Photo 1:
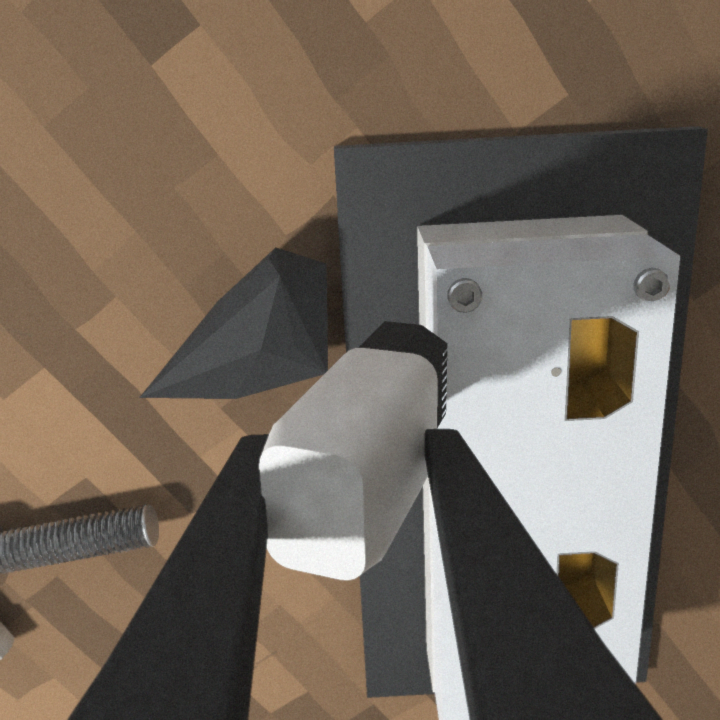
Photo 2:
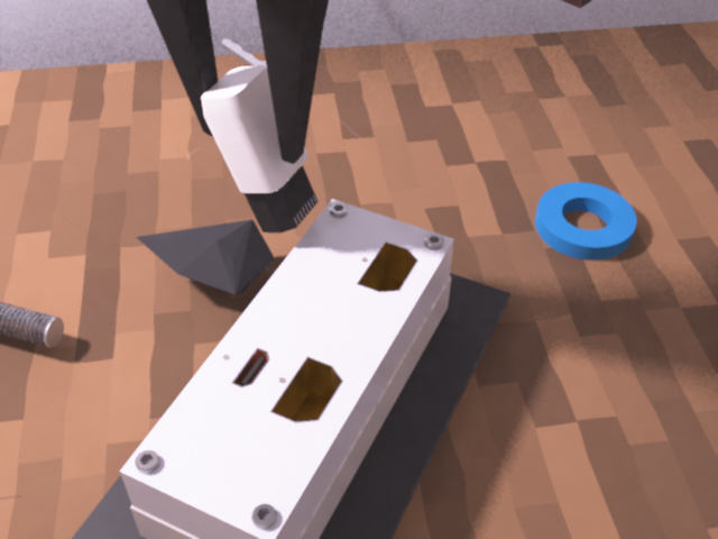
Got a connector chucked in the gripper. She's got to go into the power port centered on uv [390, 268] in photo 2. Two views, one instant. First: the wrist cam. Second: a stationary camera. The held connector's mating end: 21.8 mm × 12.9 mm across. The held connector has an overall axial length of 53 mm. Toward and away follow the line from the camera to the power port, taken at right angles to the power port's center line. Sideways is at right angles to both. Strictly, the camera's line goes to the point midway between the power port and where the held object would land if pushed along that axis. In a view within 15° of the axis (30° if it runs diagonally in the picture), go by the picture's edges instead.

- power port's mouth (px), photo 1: [601, 369]
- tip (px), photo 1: [415, 374]
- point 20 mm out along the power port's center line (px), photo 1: [634, 410]
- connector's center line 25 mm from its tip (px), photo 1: [375, 429]
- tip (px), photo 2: [293, 214]
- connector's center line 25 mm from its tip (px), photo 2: [266, 154]
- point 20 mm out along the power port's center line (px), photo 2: [392, 225]
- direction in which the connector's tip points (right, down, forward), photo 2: [0.32, 0.77, 0.55]
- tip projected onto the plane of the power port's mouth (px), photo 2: [294, 227]
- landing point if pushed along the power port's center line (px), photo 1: [413, 363]

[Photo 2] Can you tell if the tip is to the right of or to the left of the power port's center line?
left

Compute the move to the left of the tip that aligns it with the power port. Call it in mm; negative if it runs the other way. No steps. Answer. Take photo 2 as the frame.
-33.4

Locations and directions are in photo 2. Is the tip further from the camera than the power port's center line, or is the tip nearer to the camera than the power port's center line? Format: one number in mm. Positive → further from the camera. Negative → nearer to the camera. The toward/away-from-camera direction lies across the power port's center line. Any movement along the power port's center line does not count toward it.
21.4

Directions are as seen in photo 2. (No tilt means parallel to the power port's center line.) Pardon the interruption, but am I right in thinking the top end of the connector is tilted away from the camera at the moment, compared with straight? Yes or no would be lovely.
Yes

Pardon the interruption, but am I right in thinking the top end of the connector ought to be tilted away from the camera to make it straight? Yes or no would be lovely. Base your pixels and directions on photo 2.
No

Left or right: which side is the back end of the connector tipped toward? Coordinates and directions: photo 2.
Left

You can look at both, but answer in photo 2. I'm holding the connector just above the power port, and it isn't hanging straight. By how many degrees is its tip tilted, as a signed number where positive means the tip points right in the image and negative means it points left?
18.9°

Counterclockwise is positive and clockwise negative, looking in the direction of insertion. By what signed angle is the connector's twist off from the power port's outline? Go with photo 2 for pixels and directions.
-1.5°
